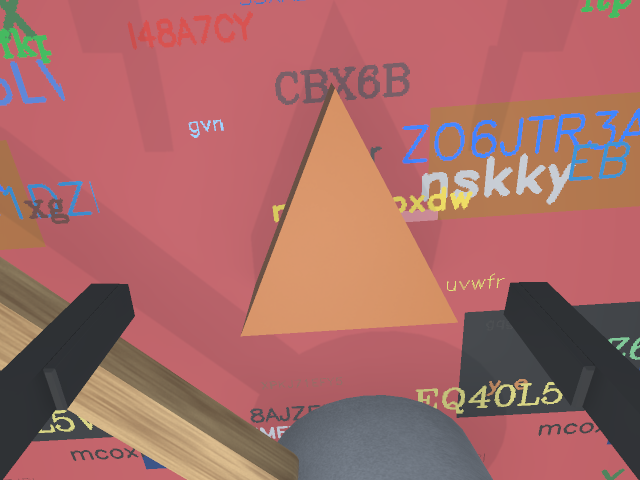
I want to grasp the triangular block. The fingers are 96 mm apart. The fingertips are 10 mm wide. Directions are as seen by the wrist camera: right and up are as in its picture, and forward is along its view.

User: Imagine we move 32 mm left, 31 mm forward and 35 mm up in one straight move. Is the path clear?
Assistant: No

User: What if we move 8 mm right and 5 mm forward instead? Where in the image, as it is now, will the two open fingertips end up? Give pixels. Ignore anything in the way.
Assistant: [169, 296] and [524, 295]

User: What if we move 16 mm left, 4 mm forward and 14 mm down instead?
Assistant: [79, 351] and [439, 350]
